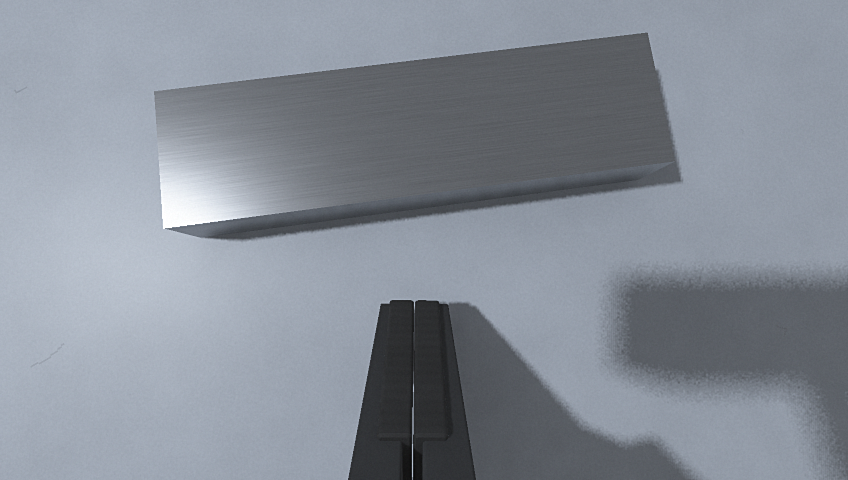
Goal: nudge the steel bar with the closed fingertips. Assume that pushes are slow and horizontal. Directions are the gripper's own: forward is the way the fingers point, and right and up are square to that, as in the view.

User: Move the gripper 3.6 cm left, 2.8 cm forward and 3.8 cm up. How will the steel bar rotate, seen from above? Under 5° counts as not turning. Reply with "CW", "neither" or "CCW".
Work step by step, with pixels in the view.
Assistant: The push goes from [414, 329] to [286, 159].
In the view, it goes mostly up.
The center of mass is at [415, 139].
The push's line passes left of the center of mass.
Pushing up, left of the center of mass, turns it clockwise.
Answer: CW
